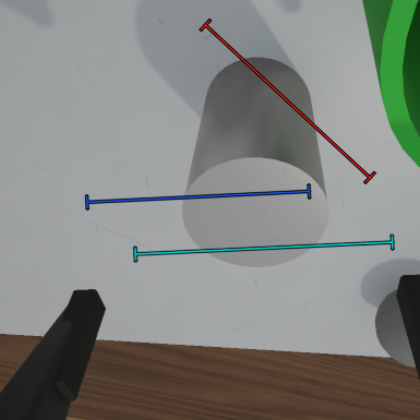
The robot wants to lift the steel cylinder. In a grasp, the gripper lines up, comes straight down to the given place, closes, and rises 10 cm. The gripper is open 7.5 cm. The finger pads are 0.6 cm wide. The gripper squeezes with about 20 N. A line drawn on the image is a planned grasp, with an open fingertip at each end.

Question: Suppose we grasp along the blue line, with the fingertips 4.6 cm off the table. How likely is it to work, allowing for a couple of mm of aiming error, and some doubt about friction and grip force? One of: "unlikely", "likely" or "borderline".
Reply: unlikely
